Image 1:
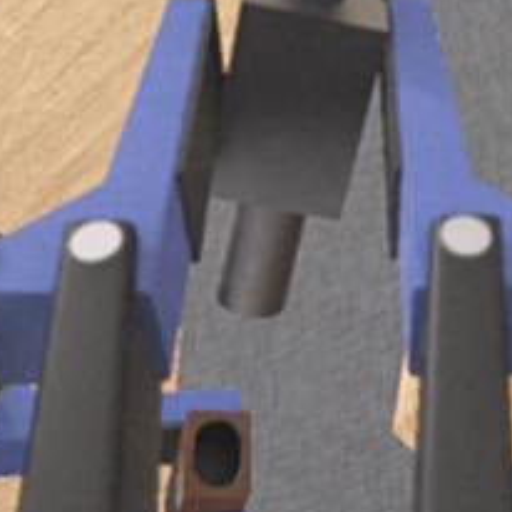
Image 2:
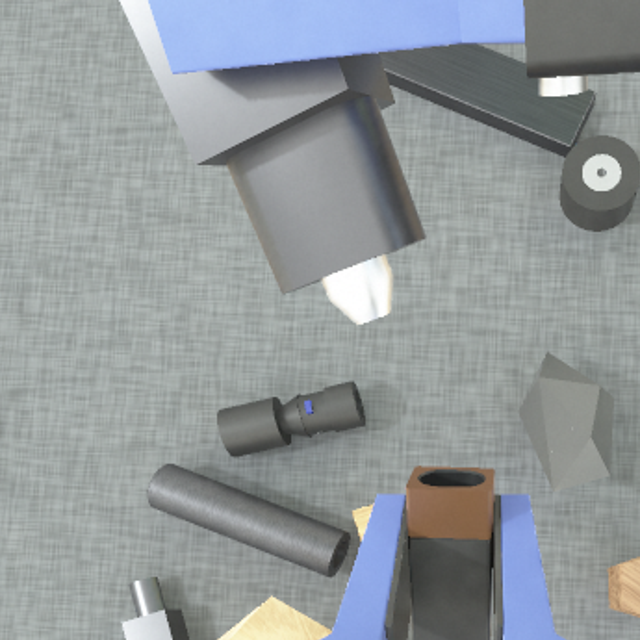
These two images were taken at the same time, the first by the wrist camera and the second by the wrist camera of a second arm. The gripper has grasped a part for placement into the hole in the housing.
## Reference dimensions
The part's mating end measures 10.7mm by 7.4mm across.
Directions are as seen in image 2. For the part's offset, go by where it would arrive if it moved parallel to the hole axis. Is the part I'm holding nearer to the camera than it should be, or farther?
It's farther than it should be.
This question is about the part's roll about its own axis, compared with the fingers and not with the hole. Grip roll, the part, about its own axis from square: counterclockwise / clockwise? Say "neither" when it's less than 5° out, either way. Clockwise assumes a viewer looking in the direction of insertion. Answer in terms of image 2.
neither
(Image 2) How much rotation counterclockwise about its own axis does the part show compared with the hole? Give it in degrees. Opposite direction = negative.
-9
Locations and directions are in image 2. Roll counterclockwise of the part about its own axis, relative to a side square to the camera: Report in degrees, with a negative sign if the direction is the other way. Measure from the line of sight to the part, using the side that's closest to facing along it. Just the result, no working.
-23
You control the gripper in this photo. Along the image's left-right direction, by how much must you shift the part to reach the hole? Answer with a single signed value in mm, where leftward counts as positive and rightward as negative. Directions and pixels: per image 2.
-12 mm
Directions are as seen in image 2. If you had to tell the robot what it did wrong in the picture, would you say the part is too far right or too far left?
I'd say it's too far left.
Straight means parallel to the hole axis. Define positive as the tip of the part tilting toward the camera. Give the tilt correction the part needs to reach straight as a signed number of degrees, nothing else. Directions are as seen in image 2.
-4
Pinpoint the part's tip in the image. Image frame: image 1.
[246, 307]
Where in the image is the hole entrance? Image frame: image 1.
[218, 452]
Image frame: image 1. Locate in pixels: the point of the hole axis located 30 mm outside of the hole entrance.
[250, 363]
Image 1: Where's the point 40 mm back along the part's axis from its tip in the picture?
[297, 75]
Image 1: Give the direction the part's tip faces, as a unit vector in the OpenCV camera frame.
[-0.23, 0.89, 0.39]
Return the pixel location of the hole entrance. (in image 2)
[451, 478]
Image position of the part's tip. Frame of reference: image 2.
[373, 318]
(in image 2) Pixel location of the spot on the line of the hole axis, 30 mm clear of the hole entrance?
[449, 288]
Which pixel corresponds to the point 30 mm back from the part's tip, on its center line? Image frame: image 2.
[285, 97]
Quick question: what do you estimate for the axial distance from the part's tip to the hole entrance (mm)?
25 mm
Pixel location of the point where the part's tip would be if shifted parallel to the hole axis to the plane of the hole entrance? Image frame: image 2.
[383, 475]
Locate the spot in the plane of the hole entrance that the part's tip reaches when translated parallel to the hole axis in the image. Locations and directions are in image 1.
[221, 384]
